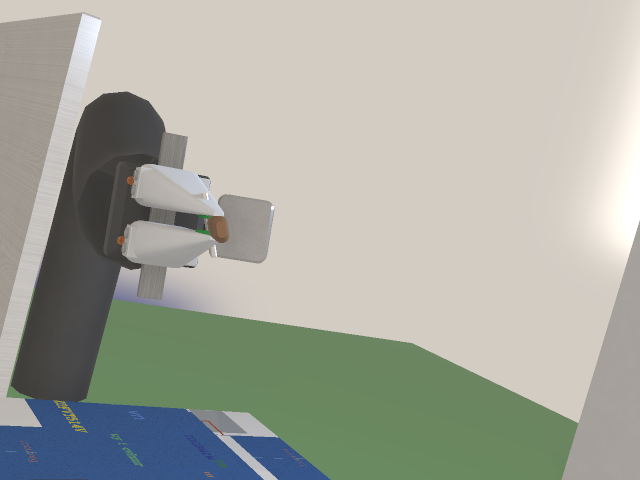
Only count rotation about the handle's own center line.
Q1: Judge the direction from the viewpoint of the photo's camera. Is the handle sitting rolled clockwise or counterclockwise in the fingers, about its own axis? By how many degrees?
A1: counterclockwise, 17.6 deg
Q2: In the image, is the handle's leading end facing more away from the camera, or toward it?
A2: toward
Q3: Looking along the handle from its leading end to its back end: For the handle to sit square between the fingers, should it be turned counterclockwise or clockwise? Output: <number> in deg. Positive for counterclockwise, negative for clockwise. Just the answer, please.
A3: -17.6
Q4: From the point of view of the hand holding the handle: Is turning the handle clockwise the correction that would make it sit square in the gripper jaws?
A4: no
